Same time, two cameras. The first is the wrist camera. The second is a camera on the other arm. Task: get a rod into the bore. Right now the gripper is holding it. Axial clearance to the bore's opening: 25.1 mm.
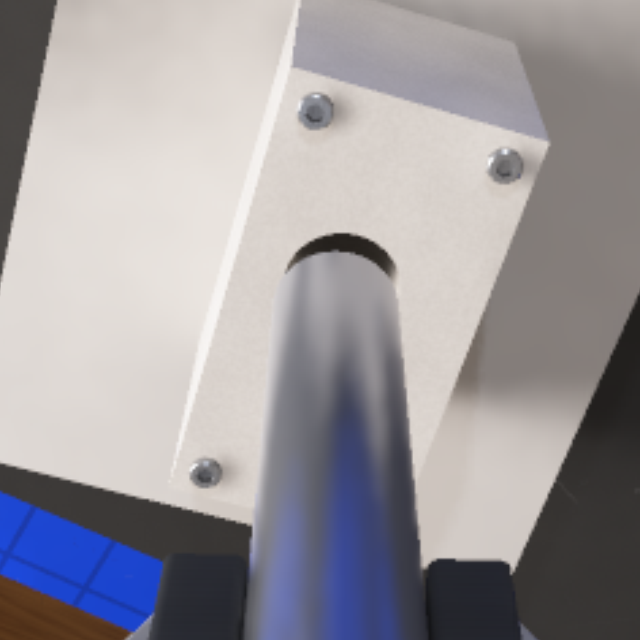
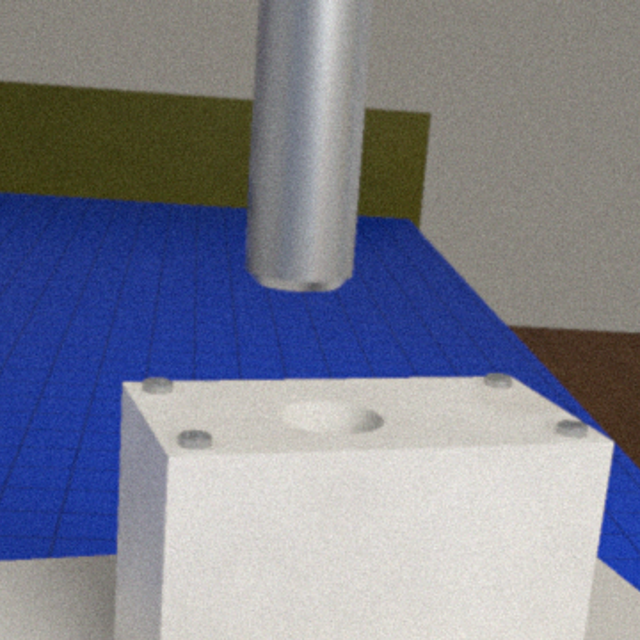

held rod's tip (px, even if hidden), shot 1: x=335, y=302
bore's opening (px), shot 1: x=341, y=286
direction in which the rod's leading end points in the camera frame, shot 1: [0.00, -0.47, 0.88]
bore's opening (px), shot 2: x=331, y=417
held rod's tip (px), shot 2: x=297, y=282
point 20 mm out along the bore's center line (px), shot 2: x=340, y=307
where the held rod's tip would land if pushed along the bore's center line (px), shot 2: x=287, y=424
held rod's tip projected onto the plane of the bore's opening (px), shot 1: x=337, y=231
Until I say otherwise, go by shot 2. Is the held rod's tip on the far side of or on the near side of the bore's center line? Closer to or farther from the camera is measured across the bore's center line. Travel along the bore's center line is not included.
near side
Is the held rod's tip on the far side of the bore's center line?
no
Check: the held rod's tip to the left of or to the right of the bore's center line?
left
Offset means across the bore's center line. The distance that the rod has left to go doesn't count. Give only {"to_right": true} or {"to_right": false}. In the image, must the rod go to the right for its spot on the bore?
{"to_right": true}
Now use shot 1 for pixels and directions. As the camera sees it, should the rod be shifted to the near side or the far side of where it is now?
the far side
